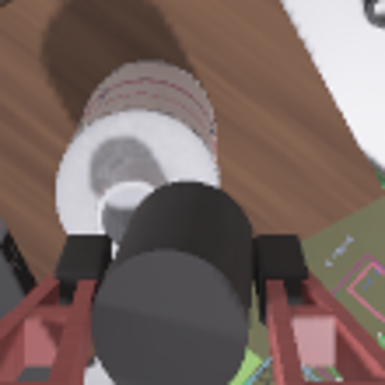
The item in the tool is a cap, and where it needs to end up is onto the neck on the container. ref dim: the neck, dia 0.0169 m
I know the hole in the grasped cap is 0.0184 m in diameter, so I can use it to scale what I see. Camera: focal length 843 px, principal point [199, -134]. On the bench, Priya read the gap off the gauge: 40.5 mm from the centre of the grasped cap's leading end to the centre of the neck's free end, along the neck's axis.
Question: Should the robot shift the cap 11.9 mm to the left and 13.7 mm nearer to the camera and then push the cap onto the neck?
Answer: No. That move goes the wrong way. Tilt the cap's back end 6.0° to the right, pivoting on its leading end. Shift the cap 11.9 mm to the left and 13.7 mm further from the camera. Then slide it straight on.
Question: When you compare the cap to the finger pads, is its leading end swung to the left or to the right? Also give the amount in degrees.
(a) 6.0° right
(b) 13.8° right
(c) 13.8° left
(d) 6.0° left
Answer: a
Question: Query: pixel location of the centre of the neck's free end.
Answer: [132, 218]
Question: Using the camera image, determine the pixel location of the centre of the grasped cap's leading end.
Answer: [190, 244]
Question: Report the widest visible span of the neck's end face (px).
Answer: 76 px
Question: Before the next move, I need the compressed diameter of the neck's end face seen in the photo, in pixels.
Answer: 75 px
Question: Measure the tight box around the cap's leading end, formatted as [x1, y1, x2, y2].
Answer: [126, 179, 255, 309]
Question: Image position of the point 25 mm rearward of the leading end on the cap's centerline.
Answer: [170, 322]
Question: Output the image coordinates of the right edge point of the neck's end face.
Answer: [170, 222]
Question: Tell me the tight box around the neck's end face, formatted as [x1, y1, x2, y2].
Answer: [94, 180, 170, 256]
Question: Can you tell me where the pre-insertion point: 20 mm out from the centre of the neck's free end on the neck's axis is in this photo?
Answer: [124, 260]
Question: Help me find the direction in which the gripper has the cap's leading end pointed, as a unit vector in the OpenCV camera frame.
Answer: [0.11, -0.01, 0.99]
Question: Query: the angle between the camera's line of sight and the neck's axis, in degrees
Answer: 23.0°
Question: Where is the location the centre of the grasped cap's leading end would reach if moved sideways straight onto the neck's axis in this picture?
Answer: [113, 315]
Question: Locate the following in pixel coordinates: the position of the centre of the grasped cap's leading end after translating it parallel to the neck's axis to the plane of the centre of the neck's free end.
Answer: [192, 163]
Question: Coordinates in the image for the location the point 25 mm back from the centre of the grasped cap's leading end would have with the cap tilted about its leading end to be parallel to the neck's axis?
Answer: [188, 322]
